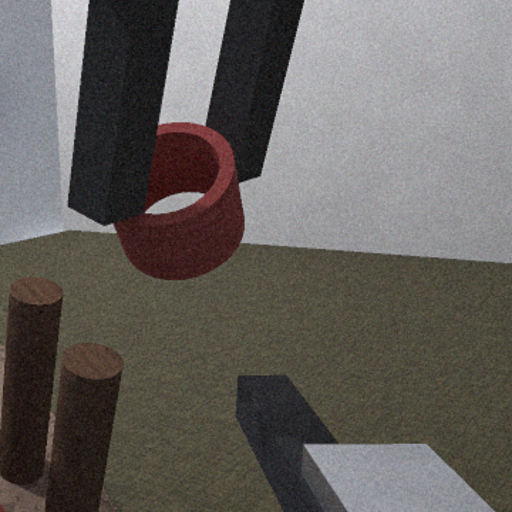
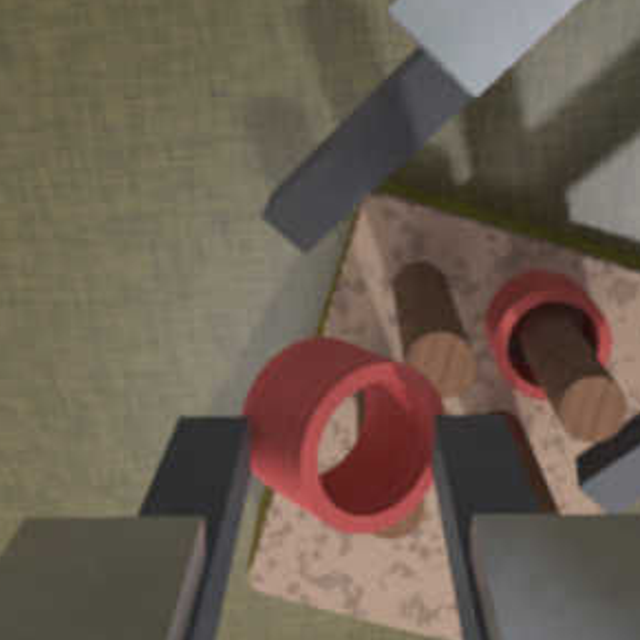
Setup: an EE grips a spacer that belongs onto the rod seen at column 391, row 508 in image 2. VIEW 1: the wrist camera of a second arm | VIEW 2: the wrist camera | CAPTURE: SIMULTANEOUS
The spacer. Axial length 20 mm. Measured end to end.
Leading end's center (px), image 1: [182, 230]
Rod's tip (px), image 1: [36, 290]
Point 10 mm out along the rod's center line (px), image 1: [39, 257]
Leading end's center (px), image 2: [312, 415]
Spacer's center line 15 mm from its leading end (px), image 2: [358, 439]
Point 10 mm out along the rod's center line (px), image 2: [393, 530]
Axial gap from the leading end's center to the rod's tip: 0.0277 m
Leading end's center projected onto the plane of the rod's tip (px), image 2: [316, 366]
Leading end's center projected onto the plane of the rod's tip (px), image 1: [163, 327]

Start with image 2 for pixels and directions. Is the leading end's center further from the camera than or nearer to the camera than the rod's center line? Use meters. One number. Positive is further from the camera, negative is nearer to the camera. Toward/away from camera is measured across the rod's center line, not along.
-0.0322

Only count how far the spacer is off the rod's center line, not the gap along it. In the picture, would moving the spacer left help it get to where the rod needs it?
No

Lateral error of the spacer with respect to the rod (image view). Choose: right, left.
Left

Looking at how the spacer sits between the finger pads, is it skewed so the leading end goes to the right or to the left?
Left

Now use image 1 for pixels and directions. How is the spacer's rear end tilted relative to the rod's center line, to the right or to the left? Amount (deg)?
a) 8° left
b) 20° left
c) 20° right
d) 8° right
b
